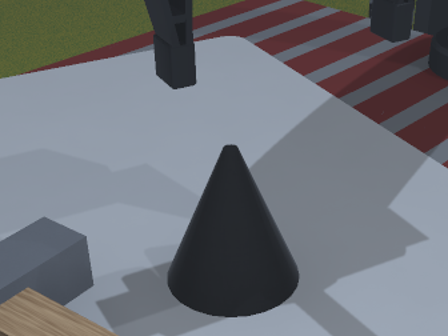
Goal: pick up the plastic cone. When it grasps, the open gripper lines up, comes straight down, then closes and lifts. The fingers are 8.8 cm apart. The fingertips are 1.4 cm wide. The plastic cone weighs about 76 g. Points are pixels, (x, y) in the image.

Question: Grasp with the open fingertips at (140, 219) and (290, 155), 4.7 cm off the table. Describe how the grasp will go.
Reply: It's held firmly, and lifts cleanly.
